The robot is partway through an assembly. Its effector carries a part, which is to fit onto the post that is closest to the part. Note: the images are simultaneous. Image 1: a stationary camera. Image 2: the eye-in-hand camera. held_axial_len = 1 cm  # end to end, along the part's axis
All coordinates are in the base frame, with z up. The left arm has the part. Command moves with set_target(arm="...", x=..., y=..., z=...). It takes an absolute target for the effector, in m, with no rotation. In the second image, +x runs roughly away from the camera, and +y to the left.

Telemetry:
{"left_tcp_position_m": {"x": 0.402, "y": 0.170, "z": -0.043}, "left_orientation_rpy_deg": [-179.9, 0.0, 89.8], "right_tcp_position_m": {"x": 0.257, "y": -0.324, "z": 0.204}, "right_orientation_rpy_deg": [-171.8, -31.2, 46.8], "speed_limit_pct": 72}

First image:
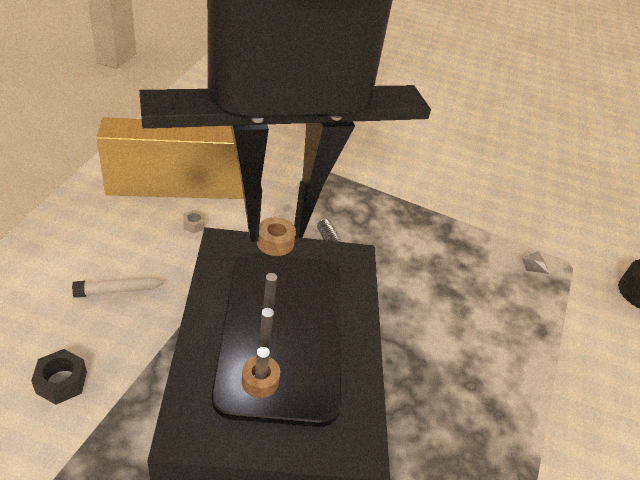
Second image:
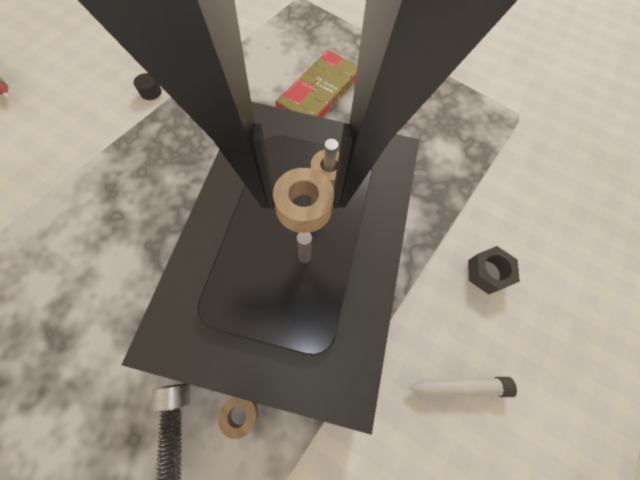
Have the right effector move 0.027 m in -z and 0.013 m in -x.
set_target(arm="right", x=0.244, y=-0.324, z=0.177)
